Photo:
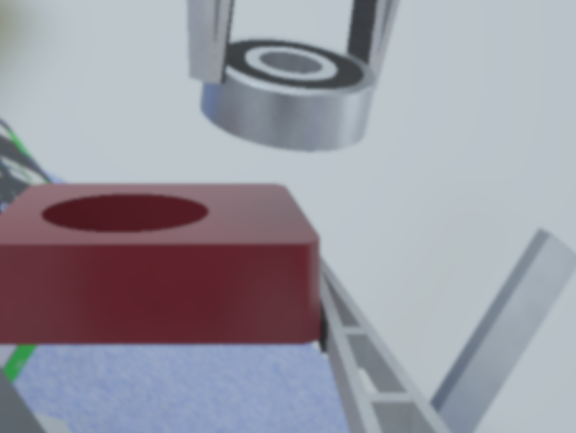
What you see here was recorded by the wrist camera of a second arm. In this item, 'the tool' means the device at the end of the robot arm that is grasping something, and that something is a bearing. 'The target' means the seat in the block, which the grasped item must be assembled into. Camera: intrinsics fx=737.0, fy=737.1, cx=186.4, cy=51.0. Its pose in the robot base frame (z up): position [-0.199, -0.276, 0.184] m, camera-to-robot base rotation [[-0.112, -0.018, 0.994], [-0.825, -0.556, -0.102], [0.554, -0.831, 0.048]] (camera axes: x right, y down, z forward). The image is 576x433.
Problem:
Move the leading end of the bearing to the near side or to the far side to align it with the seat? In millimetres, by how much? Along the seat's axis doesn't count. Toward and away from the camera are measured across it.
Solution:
far side, 0.5 mm

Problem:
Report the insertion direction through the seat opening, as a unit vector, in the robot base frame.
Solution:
[0.00, -0.56, -0.83]

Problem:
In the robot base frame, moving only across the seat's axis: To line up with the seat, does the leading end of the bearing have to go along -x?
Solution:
no

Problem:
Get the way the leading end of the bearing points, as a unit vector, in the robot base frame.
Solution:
[0.31, -0.47, -0.83]

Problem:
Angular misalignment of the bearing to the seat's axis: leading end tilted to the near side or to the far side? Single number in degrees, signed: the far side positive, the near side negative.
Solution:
17.5

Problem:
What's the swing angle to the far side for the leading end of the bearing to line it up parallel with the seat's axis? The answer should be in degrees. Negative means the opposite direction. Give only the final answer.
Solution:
-17.5

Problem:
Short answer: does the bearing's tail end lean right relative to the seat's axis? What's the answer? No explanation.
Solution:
yes

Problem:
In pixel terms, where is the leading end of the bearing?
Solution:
(282, 113)

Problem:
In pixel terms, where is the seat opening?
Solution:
(125, 211)

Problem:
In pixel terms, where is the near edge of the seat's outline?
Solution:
(116, 232)

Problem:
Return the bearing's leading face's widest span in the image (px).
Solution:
168 px

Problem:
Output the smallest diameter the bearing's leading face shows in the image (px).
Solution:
64 px

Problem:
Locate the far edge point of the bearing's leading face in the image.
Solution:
(277, 84)

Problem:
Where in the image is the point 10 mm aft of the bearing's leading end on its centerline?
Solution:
(289, 69)

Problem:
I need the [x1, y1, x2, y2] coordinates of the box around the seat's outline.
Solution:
[41, 193, 208, 232]

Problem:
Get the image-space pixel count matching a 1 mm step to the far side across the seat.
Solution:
1.2

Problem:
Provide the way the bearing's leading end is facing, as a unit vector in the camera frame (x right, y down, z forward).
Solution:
[-0.11, 0.94, 0.32]

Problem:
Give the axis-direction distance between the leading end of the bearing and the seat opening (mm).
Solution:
20.6 mm

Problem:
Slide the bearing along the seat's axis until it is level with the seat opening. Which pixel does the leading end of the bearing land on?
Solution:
(282, 212)

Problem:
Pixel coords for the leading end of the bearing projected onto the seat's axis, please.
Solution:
(125, 113)

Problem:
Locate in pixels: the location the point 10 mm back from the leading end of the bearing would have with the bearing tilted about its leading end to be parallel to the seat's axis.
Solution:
(282, 65)
